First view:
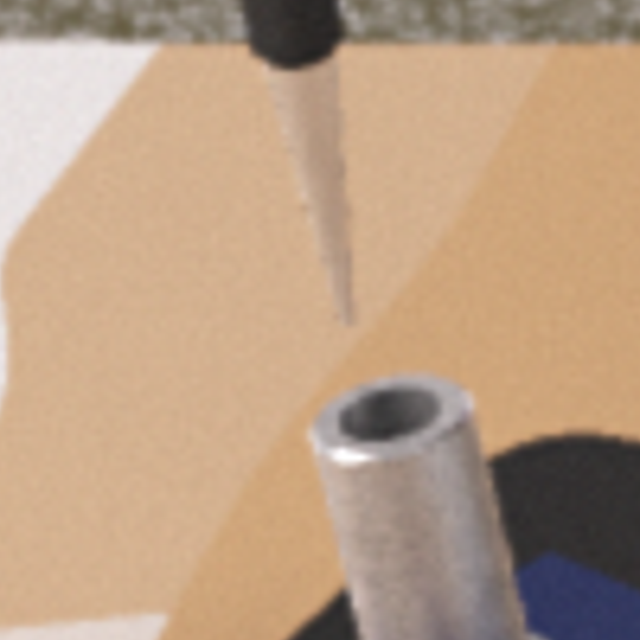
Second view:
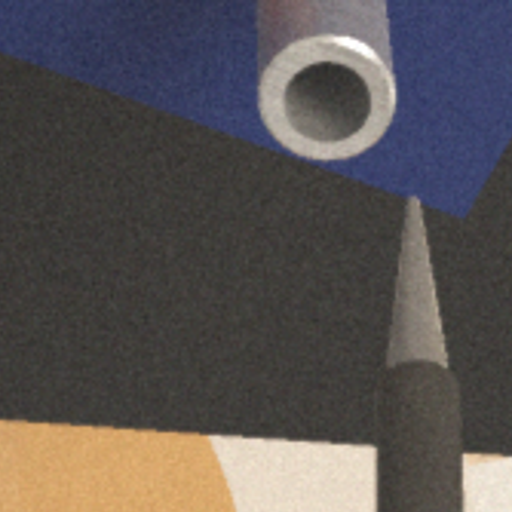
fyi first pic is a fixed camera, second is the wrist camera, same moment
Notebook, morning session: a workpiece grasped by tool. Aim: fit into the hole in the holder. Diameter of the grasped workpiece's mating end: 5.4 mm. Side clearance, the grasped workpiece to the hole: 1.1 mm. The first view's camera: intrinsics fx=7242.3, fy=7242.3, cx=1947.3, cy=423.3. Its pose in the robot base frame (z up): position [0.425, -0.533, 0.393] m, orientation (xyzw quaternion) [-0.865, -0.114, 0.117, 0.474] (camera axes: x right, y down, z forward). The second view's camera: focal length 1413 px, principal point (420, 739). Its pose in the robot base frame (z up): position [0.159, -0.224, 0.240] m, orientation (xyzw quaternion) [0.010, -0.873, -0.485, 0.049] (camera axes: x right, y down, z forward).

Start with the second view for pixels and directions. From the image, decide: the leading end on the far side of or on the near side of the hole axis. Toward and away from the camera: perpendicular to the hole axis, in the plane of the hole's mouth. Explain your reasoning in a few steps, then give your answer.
The second view: leading end at (413, 201), hole at (327, 103)
The first view: leading end at (347, 324), hole at (390, 414)
Let g be the gap along the axis, d the offset away from the second view's camera, and s the offset to the right in the second view
s ≈ 6.8 mm
In the second view it looks 8.6 mm out along the axis: 0.56 g + 0.83 d - 0.04 s = 8.6
In the first view it looks 7.2 mm out along the axis: 0.87 g + 0.43 d + 0.23 s = 7.2
Solving: g = 1.8 mm, d = 9.5 mm
Answer: far side

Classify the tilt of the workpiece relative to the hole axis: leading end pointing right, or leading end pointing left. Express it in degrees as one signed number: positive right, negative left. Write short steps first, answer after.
Leading end at (413, 201)
30 mm back along its center line: (418, 445)
If it were straight, that would be at (440, 443)
The difference has a component of 22.1 px left
At about 12.43 px/mm, that's 22.1 / 12.43 = 1.8 mm
Its back end leans asin(1.8 / 30) = 3° that way, so its leading end points right
Answer: 3
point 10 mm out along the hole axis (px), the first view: (361, 296)
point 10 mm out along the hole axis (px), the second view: (332, 177)
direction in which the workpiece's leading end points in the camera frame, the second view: [-0.02, -0.85, 0.52]
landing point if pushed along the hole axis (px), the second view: (412, 189)
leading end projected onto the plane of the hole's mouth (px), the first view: (352, 344)

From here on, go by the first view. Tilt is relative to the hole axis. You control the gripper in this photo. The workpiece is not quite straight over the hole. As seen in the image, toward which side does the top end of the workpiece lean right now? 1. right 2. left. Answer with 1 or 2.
1

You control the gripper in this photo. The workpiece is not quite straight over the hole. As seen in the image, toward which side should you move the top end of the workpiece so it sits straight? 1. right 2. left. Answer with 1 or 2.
2
